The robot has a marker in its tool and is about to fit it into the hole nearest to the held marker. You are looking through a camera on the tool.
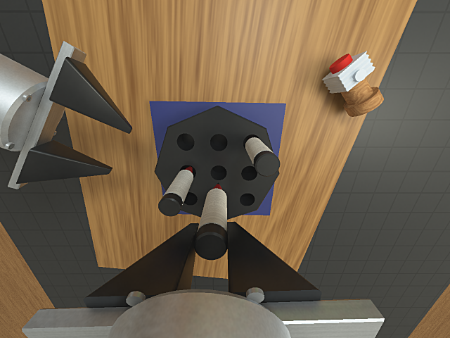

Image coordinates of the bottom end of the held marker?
[218, 183]

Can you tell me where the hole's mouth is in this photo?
[218, 173]

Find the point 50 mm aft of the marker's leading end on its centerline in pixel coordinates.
[215, 205]

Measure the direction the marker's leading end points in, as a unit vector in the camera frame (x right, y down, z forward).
[0.01, -0.25, 0.97]

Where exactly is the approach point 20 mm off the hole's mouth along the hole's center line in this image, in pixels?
[218, 180]

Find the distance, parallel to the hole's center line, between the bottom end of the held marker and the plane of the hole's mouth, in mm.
Hard to tell at this size: roughly 11 to 32 mm. A closer look would settle it.

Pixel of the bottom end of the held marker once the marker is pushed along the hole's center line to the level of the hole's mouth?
[218, 175]

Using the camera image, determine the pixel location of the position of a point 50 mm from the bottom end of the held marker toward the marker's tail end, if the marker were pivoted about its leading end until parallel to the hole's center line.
[216, 211]

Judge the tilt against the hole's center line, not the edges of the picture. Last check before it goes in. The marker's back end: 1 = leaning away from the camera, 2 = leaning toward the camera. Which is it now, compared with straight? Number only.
2

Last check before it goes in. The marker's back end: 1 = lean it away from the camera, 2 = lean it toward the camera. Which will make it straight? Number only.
1

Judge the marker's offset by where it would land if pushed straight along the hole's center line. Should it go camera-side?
Yes.

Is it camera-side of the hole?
No.
